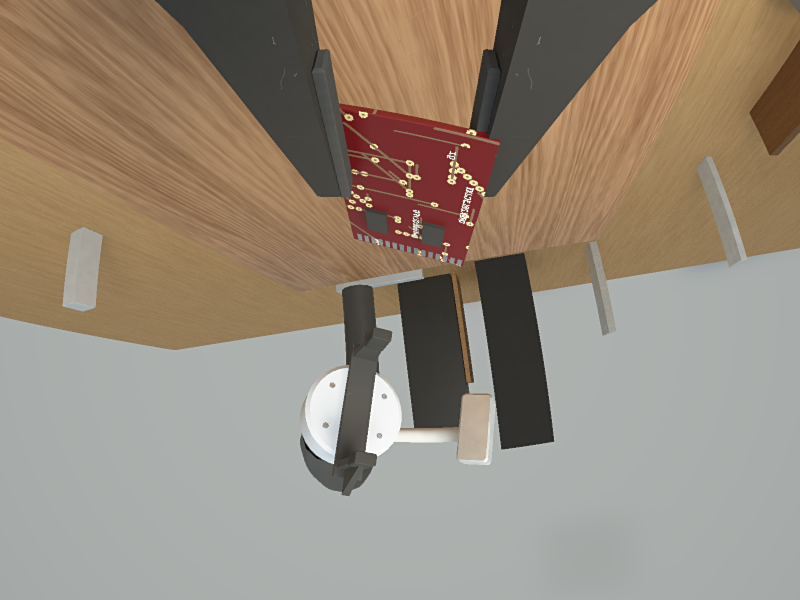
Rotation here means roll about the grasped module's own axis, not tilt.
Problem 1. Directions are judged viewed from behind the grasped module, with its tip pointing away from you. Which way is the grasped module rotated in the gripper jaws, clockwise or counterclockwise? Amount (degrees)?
16° clockwise
